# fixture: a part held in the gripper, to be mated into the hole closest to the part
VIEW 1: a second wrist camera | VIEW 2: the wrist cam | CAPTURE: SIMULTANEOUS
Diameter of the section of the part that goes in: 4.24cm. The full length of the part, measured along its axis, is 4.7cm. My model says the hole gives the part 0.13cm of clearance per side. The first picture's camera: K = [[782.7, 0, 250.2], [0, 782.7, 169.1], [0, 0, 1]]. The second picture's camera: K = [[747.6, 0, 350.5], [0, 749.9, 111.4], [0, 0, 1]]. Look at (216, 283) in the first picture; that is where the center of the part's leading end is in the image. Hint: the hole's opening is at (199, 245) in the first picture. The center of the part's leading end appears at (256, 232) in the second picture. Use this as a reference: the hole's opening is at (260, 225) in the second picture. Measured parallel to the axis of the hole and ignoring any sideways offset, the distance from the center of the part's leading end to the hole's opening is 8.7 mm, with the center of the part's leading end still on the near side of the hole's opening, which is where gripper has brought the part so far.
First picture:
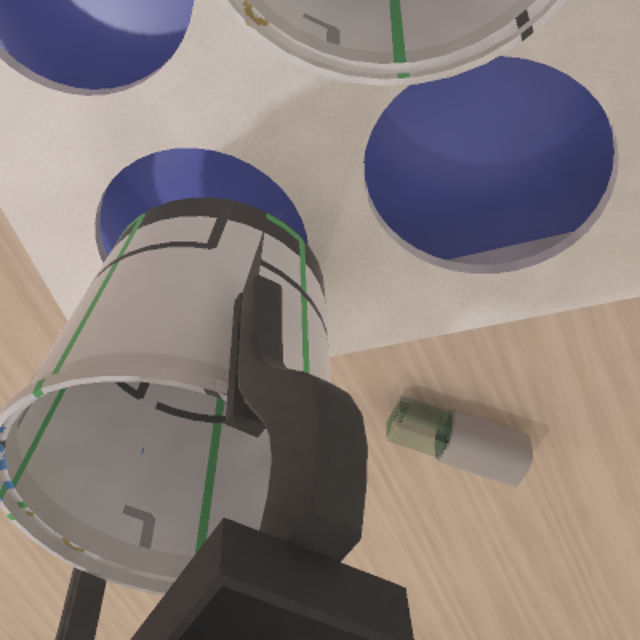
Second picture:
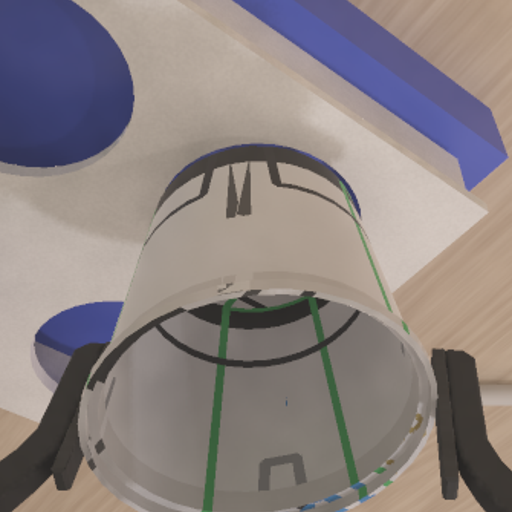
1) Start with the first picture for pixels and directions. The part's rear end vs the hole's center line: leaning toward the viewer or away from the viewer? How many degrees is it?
Away, 5.6 degrees
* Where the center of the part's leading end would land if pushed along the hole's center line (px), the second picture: (258, 205)
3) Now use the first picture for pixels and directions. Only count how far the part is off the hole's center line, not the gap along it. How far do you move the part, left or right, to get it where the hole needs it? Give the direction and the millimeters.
6 mm left
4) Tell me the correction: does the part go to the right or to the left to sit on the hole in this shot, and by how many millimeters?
To the left, 6 millimeters
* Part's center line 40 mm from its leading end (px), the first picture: (173, 458)
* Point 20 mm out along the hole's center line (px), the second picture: (255, 293)
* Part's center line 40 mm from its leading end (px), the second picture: (262, 385)
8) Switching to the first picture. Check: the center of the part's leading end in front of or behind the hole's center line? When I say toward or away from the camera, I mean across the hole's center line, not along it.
Behind
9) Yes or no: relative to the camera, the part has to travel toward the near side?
Yes
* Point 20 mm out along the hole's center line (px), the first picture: (176, 305)
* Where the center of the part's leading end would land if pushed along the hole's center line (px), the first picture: (225, 258)
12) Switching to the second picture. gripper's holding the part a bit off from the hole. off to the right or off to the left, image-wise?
to the left
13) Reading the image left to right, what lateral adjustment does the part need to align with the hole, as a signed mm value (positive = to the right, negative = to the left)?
+1 mm
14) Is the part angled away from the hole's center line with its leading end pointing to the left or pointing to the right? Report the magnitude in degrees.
Left, 4.3 degrees
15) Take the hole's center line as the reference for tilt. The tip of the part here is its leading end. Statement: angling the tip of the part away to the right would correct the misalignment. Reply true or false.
true
